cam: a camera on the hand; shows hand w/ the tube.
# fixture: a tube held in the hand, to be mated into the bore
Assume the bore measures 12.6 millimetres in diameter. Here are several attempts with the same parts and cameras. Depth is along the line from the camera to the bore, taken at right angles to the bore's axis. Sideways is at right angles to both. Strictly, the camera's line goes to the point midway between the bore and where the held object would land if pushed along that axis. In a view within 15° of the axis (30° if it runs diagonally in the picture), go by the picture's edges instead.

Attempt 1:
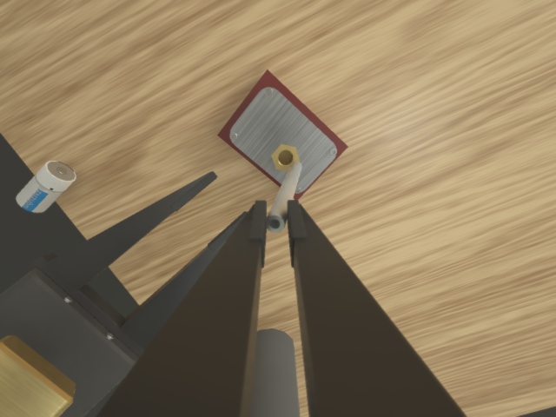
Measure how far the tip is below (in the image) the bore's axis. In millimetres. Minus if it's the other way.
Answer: +7.0
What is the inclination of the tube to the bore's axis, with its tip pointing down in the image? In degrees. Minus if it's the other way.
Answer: -1
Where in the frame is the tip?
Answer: [296, 166]
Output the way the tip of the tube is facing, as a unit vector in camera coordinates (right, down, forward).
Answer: [0.15, -0.37, 0.92]

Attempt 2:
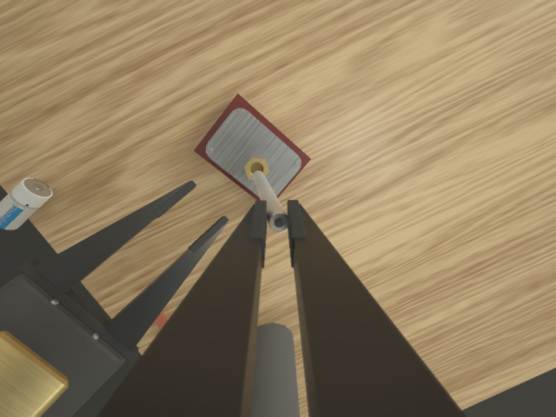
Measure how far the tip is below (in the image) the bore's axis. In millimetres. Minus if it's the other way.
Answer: +1.8
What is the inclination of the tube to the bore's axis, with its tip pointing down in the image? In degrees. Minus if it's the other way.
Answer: -1
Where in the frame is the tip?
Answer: [258, 175]
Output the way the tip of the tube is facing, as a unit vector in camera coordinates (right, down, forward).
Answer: [-0.14, -0.30, 0.94]

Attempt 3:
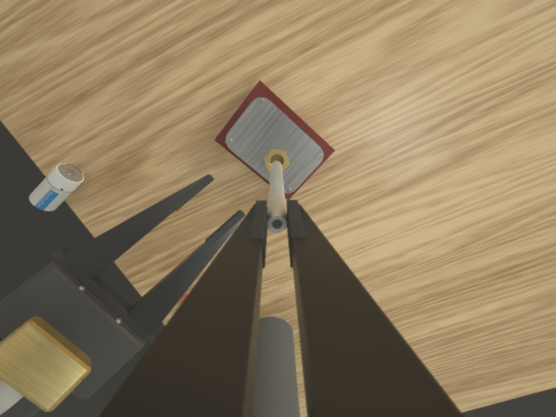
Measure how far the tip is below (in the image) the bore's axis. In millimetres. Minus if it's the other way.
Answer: -0.2
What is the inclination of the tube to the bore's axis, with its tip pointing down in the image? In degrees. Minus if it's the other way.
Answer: 0
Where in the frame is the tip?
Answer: [276, 166]
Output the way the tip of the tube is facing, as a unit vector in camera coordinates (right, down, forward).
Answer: [0.00, -0.37, 0.93]

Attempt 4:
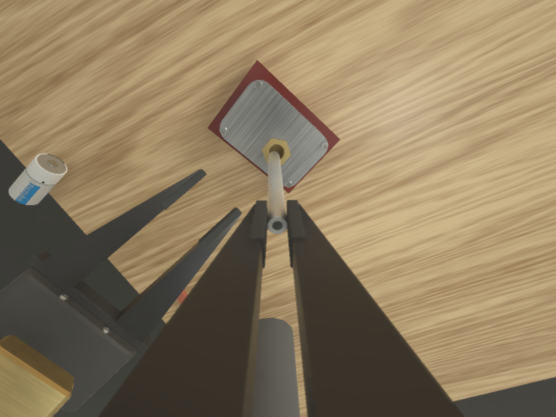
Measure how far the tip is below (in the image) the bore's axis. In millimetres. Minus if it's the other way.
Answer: +3.6
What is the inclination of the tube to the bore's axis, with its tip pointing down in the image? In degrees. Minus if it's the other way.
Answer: 0
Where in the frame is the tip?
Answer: [274, 156]
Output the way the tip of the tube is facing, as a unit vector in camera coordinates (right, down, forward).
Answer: [-0.02, -0.44, 0.90]

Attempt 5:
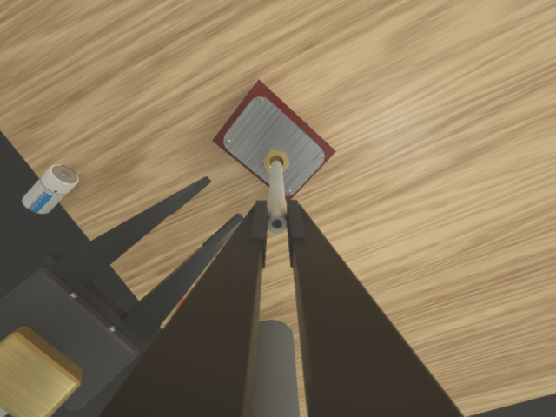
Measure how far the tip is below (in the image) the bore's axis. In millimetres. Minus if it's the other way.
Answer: 0.0
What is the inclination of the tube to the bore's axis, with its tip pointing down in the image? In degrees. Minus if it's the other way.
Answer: 0
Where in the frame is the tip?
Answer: [276, 166]
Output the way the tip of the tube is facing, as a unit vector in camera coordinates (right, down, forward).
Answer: [0.00, -0.37, 0.93]

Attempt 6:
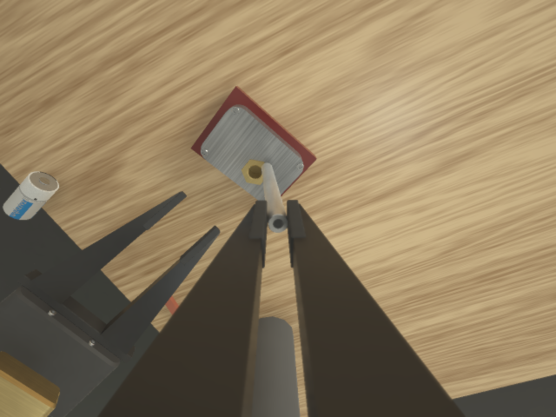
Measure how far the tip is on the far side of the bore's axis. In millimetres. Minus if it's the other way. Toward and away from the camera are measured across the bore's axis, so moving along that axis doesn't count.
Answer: -8.1
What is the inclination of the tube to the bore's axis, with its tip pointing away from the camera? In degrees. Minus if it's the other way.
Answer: +6
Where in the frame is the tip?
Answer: [266, 168]
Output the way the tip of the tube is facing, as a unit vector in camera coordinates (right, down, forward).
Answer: [-0.08, -0.36, 0.93]

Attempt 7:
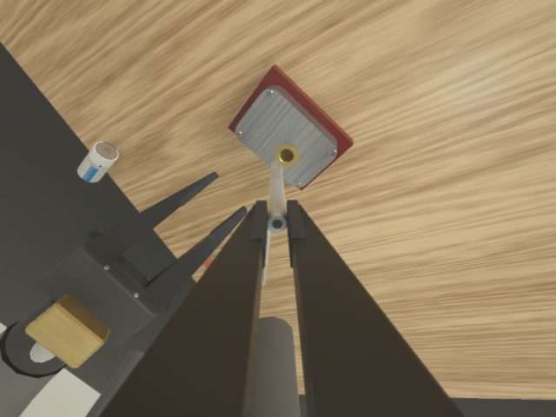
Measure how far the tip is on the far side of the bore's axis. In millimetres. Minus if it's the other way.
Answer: +5.7
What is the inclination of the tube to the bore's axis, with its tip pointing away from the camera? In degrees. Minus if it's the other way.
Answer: +16
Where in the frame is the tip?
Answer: [276, 166]
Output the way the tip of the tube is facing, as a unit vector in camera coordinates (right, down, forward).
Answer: [0.00, -0.37, 0.93]

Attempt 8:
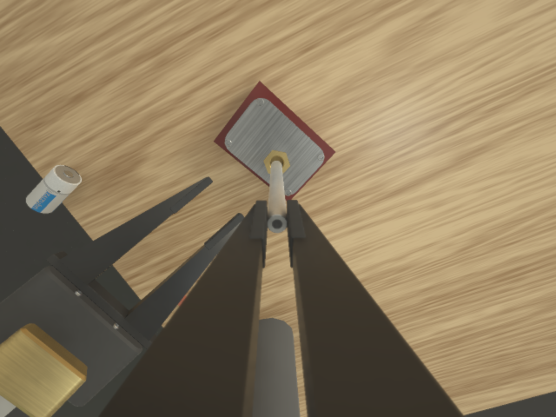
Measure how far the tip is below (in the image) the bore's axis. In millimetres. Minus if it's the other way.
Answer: -1.1
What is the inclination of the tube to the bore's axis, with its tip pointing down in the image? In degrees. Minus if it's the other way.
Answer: 0
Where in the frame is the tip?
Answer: [276, 166]
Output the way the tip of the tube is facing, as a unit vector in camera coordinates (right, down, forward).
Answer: [0.00, -0.37, 0.93]
